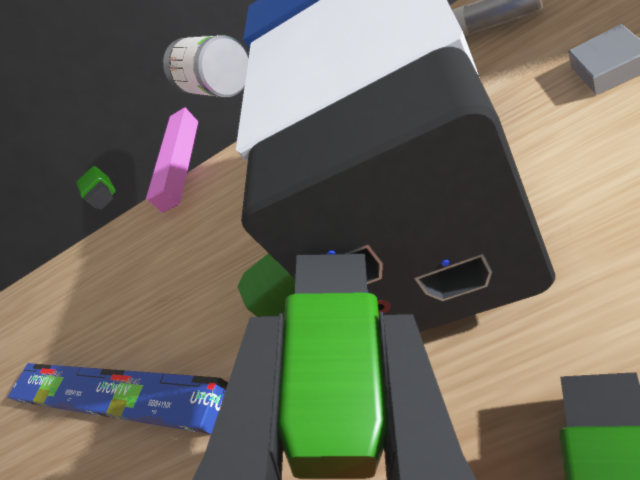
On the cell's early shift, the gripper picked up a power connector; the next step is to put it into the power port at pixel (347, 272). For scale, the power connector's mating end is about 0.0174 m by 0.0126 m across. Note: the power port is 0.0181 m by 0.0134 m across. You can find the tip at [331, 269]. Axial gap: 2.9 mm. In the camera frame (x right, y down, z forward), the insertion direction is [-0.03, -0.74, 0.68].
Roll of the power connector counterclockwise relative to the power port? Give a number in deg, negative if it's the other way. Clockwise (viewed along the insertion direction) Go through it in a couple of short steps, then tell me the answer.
Across its tip, its midline runs from [298, 270] to [363, 268]
Matched to the power port, that would run from [303, 279] to [360, 259]
So it's rolled about 28° clockwise
Final answer: -28

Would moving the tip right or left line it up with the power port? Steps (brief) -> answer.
Tip at [331, 269], power port at [347, 272]
Gap along the axis ≈ 2.9 mm
Pushed straight in, it lands at [330, 261]
Its miss has a component of 16.4 px left
Scale that way ≈ 3.66 px/mm
Offset = 16.4 / 3.66 = 4.5 mm
Final answer: Right

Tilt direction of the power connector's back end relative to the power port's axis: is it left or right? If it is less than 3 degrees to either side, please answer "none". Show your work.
Tip at [331, 269]
50 mm back along its center line: [333, 467]
If it were straight, that would be at [342, 467]
The difference has a component of 9.3 px left
At about 5.1 px/mm, that's 9.3 / 5.1 = 1.8 mm
Its back end leans asin(1.8 / 50) = 2° that way, so its tip points right
Final answer: none

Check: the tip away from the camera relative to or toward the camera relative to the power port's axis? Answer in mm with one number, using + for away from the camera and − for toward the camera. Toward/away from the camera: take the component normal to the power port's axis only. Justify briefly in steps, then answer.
Tip at [331, 269], power port at [347, 272]
Gap along the axis ≈ 2.9 mm
Pushed straight in, it lands at [330, 261]
Its miss has a component of 12.8 px toward the camera
Scale that way ≈ 2.31 px/mm
Offset = 12.8 / 2.31 = 5.5 mm
Final answer: -5.5

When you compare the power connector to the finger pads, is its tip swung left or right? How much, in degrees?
0 degrees

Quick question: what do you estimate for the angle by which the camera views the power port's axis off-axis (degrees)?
52

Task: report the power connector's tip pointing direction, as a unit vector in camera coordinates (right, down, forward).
[0.01, -0.74, 0.68]
